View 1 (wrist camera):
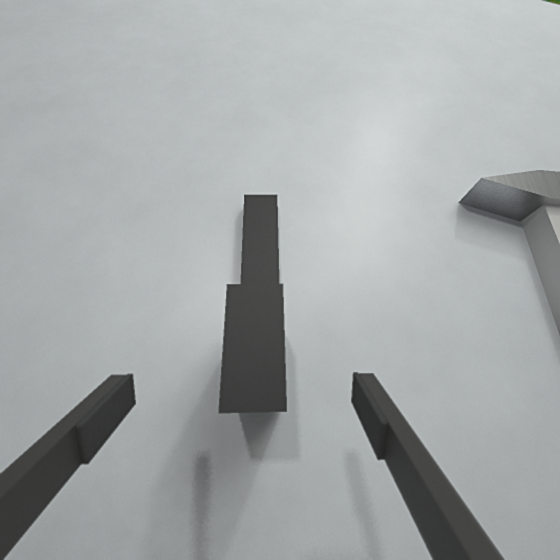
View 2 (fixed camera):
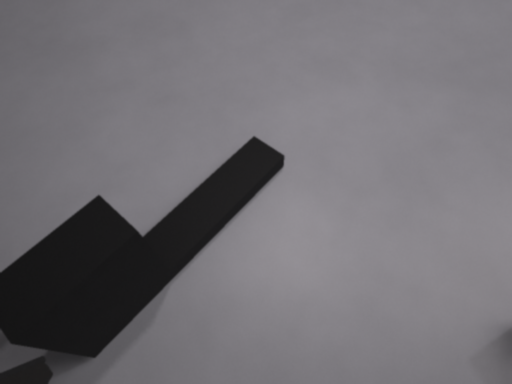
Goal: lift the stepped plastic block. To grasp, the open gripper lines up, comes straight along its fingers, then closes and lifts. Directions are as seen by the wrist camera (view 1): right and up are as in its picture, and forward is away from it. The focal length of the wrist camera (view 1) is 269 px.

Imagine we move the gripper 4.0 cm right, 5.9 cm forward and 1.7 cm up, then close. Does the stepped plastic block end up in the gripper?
No

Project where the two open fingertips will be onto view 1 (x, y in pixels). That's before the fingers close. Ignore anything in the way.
(259, 318) and (392, 318)
